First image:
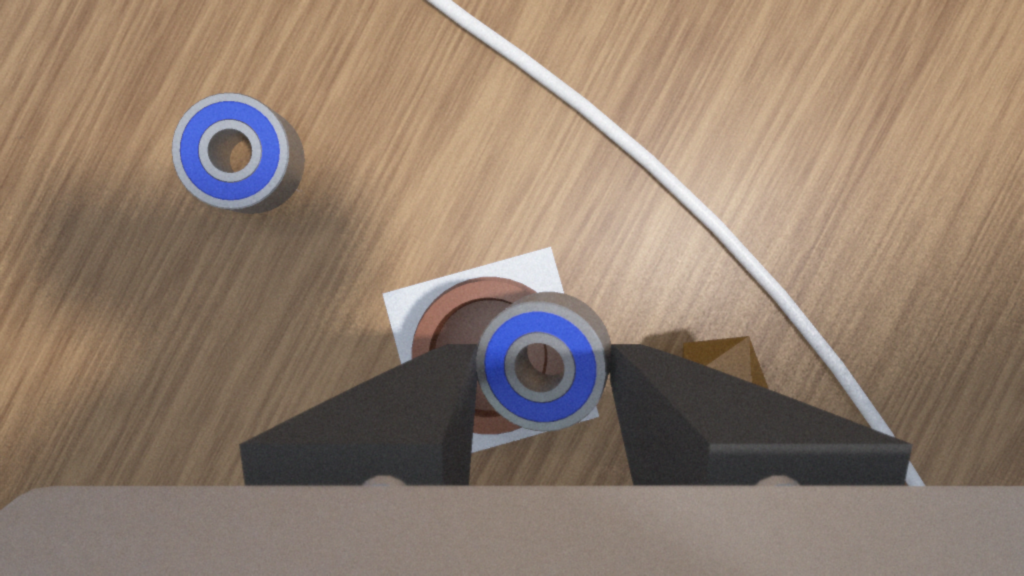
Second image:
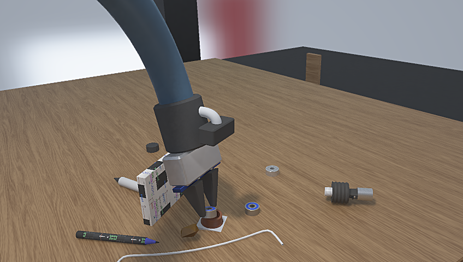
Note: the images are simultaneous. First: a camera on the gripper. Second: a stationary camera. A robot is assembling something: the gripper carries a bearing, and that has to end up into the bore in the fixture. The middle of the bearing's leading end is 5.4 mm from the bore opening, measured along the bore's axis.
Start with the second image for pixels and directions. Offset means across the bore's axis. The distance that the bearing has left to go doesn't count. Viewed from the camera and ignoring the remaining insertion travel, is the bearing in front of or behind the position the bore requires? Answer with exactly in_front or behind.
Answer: in_front

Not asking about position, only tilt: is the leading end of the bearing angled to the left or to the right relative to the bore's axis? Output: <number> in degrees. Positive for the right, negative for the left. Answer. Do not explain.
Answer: +3.9

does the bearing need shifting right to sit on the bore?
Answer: yes

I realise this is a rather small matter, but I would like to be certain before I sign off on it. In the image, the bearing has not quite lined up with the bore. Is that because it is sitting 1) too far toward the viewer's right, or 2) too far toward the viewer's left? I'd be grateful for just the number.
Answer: 2

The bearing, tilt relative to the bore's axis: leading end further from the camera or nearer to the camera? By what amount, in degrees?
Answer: nearer, 18.3°

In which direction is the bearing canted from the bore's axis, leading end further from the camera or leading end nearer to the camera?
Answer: nearer
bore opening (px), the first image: (487, 357)
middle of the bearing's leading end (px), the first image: (550, 352)
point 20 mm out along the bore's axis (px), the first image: (483, 361)
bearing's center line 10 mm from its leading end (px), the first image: (540, 365)
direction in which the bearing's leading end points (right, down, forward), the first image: [0.24, -0.15, 0.96]
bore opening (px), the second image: (212, 214)
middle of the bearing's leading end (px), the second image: (208, 215)
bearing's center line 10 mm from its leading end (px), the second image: (208, 209)
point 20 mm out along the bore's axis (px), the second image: (212, 203)
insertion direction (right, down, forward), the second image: [-0.06, 0.91, 0.41]
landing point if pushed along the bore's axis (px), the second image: (208, 218)
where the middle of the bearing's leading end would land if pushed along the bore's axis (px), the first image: (548, 351)
